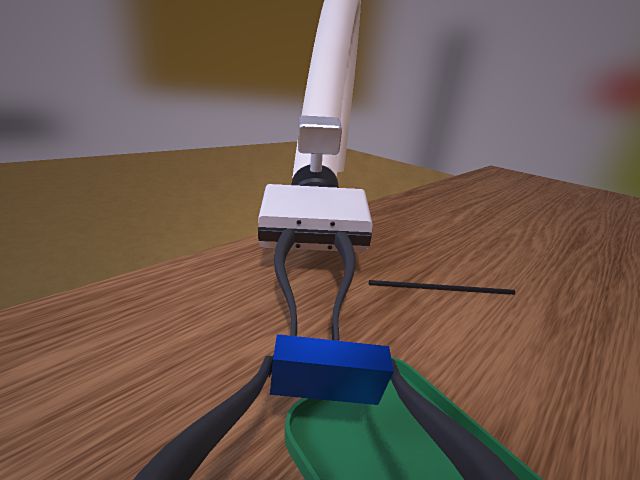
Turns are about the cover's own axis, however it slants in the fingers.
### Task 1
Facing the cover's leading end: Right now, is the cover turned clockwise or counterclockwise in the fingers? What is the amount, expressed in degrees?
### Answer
counterclockwise, 8.5 deg
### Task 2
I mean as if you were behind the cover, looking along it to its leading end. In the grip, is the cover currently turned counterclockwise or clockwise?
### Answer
clockwise
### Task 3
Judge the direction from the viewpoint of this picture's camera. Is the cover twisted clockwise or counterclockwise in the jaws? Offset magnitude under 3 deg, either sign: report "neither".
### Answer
clockwise
